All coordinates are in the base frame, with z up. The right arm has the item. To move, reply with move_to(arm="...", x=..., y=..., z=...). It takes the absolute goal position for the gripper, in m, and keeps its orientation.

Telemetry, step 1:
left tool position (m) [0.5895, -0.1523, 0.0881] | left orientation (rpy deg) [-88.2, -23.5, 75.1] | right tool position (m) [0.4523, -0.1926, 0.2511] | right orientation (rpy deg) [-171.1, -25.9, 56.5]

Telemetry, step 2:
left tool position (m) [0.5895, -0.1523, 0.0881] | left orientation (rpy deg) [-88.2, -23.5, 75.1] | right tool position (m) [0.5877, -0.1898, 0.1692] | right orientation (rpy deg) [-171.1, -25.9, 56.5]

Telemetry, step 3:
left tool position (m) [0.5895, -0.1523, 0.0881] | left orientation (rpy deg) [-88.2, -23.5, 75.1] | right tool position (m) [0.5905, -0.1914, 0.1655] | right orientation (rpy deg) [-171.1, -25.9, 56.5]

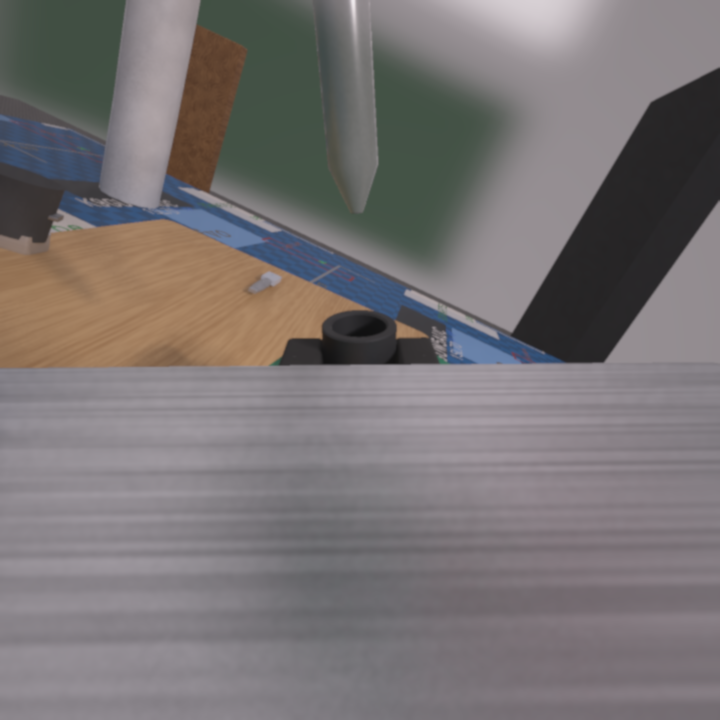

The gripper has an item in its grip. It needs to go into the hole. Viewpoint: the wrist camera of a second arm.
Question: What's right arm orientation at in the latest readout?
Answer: [-171.1, -25.9, 56.5]
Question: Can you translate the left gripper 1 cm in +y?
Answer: move_to(arm="left", x=0.5895, y=-0.1423, z=0.0881)
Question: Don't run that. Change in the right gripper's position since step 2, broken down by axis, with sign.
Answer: [0.0028, -0.0016, -0.0037]
